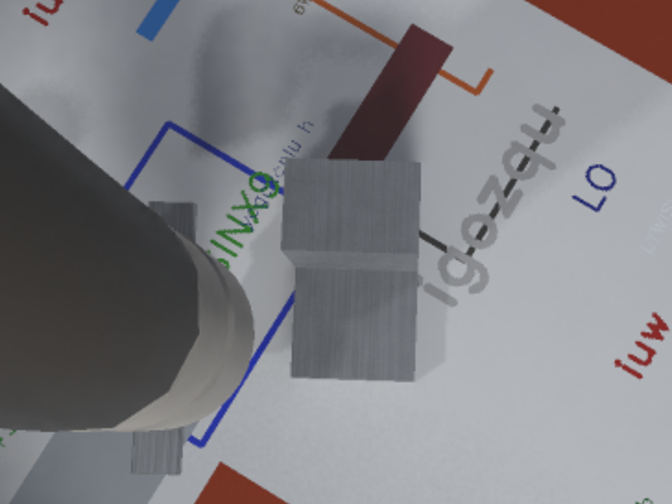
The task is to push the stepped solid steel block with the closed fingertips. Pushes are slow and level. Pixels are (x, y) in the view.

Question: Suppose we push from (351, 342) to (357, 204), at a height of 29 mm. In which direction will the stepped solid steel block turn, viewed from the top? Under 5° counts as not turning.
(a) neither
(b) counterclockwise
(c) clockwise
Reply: a
